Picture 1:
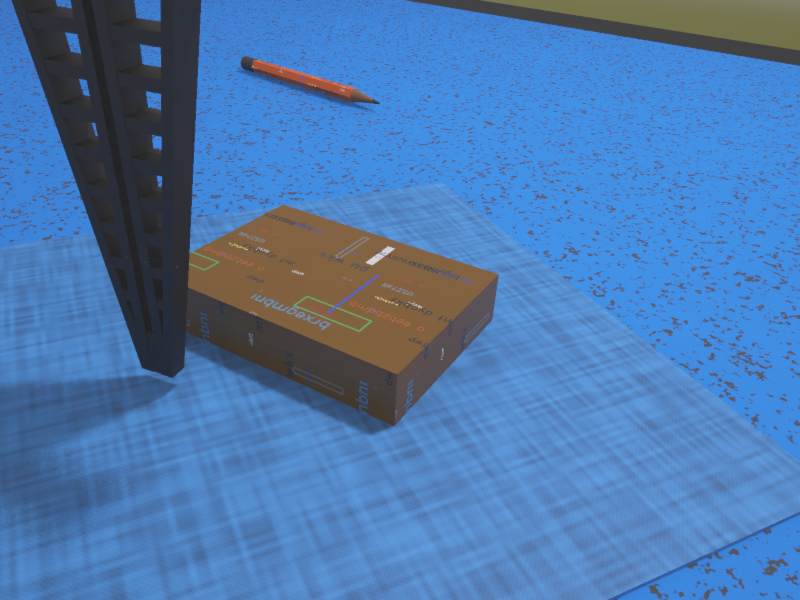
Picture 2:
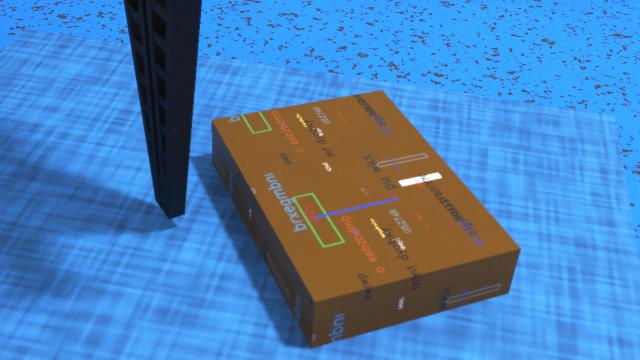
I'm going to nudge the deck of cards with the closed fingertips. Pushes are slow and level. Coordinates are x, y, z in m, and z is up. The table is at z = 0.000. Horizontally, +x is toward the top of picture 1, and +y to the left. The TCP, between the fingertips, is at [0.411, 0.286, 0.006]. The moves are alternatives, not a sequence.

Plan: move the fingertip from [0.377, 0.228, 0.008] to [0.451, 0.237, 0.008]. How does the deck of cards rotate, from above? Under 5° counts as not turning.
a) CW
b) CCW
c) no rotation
b

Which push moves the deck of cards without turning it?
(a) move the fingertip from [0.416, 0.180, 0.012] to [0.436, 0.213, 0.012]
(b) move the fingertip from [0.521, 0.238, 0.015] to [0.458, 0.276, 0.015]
(a)

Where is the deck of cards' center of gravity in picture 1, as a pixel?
[329, 297]

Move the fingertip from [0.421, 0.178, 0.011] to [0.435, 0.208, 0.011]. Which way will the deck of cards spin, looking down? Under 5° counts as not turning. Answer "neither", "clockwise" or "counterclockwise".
neither

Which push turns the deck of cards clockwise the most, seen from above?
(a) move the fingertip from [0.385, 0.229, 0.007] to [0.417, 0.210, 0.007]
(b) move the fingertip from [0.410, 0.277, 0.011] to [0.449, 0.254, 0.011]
(b)

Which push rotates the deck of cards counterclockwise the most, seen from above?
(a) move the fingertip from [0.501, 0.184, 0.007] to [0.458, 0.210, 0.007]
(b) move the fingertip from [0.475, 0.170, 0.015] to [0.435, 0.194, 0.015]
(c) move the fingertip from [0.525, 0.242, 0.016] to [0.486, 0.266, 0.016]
(c)
